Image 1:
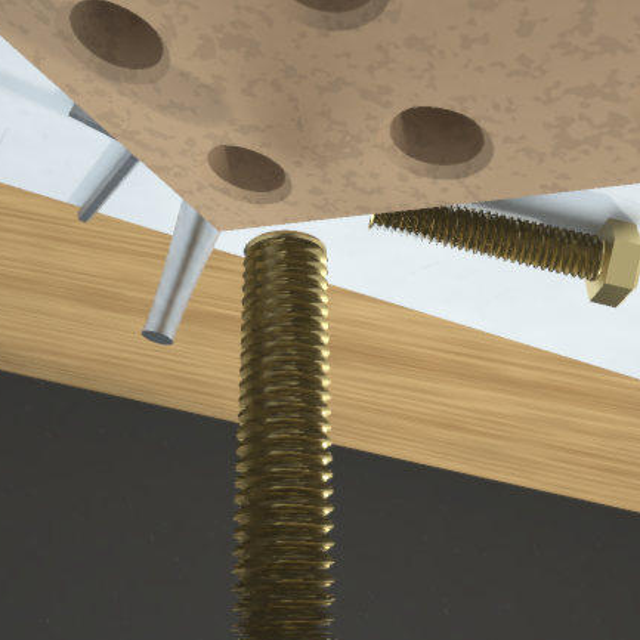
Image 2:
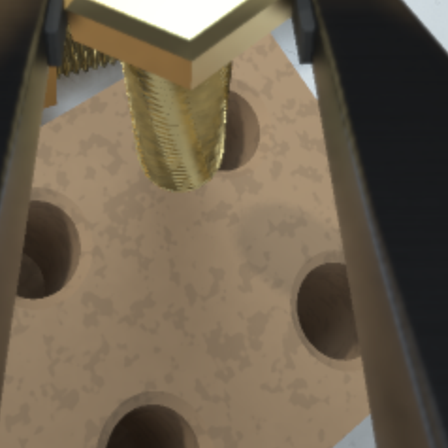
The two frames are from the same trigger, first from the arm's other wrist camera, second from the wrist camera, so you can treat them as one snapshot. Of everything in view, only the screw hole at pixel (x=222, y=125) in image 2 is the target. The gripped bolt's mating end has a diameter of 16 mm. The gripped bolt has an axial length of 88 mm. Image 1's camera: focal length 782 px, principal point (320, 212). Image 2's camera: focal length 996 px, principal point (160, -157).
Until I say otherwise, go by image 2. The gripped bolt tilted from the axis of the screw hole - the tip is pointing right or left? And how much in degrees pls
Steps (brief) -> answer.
Tip at (179, 149)
50 mm back along its center line: (177, 52)
If it were straight, that would be at (265, 54)
The difference has a component of 85.4 px left
At about 6.88 px/mm, that's 85.4 / 6.88 = 12.4 mm
Its back end leans asin(12.4 / 50) = 14° that way, so its tip points right
=> 14° right
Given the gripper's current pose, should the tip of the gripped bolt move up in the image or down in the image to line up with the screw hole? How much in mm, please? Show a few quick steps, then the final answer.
Tip at (179, 149), screw hole at (222, 125)
Gap along the axis ≈ 20.6 mm
Pushed straight in, it lands at (154, 177)
Its miss has a component of 56.3 px down in the image
Scale that way ≈ 4.98 px/mm
Offset = 56.3 / 4.98 = 11.3 mm
=> 11.3 mm up
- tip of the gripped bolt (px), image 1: (285, 249)
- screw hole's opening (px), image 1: (243, 176)
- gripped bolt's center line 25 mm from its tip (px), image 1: (284, 378)
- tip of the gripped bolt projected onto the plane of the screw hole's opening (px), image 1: (311, 161)
